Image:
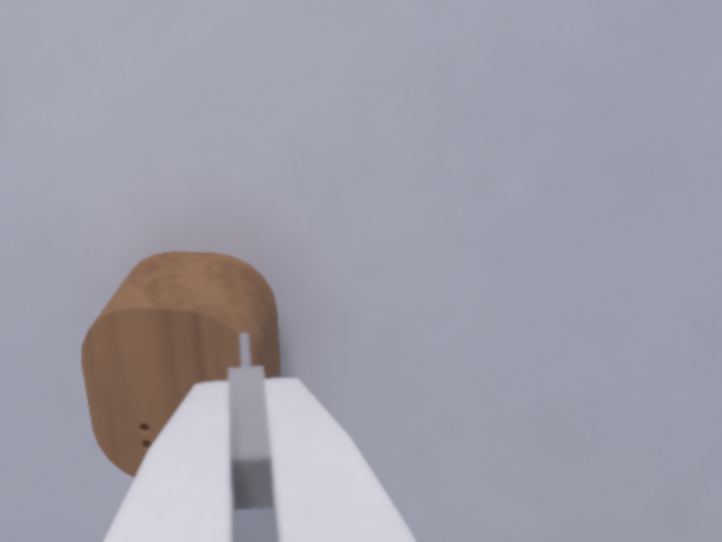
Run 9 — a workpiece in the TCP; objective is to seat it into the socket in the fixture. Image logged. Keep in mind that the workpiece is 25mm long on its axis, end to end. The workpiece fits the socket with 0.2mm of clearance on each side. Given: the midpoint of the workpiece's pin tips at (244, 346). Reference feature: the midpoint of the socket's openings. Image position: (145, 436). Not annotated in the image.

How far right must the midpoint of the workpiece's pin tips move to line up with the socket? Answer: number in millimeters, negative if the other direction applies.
-8.9

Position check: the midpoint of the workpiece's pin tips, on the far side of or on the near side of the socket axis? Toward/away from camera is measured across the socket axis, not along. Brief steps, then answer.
Tip at (244, 346), socket at (145, 436)
Gap along the axis ≈ 9.0 mm
Pushed straight in, it lands at (255, 314)
Its miss has a component of 155.9 px to the near side
Scale that way ≈ 4.95 px/mm
Offset = 155.9 / 4.95 = 31.5 mm
Answer: Near side

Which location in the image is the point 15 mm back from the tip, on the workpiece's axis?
(248, 423)

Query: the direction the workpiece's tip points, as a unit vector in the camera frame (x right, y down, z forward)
[-0.03, -0.40, 0.92]

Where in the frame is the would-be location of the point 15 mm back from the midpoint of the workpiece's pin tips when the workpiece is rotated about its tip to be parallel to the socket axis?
(221, 415)

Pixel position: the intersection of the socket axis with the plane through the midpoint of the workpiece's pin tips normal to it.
(128, 474)
